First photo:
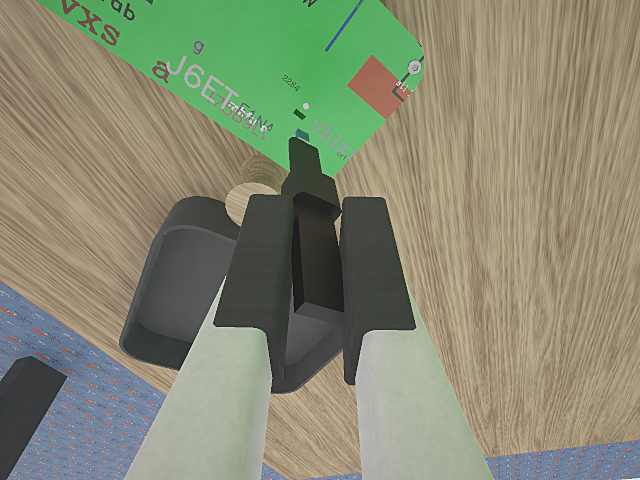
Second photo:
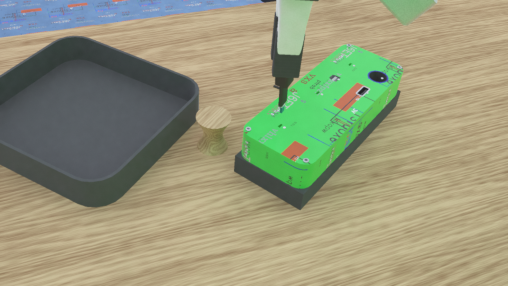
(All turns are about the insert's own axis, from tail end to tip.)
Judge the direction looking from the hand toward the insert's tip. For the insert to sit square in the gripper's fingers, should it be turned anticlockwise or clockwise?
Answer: Anticlockwise
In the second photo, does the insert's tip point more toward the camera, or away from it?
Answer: Away
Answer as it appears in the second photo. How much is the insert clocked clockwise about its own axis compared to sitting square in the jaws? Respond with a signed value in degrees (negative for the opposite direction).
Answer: 30
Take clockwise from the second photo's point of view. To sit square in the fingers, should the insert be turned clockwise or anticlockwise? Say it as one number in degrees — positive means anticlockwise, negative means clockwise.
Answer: 30
